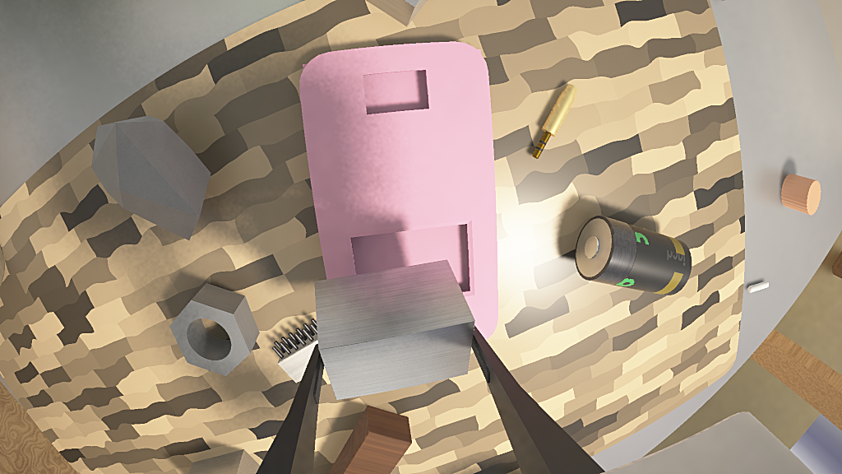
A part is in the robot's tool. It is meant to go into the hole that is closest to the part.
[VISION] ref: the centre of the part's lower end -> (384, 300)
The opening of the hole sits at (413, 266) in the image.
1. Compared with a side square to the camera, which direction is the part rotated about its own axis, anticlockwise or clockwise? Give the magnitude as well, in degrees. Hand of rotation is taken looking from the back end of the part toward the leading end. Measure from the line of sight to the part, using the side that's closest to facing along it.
5 degrees clockwise

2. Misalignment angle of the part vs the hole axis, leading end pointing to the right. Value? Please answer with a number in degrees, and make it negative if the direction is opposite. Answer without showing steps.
-4

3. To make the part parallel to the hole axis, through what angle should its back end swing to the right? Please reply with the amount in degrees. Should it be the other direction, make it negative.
-4

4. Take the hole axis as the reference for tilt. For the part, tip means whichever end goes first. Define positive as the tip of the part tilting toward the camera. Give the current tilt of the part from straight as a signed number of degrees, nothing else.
20

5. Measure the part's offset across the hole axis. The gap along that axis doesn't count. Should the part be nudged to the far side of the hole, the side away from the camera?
No

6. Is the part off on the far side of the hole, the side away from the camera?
Yes

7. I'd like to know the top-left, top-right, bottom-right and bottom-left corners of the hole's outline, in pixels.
(350, 238), (467, 224), (470, 292), (361, 306)

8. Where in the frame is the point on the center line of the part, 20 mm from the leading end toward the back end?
(394, 337)

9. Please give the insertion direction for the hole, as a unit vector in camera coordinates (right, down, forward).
[-0.12, -0.29, 0.95]

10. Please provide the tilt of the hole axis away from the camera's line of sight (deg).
22

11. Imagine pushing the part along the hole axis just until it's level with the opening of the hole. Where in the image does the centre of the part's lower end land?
(382, 276)

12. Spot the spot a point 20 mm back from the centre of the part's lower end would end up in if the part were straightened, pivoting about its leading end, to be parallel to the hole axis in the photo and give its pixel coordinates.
(387, 324)
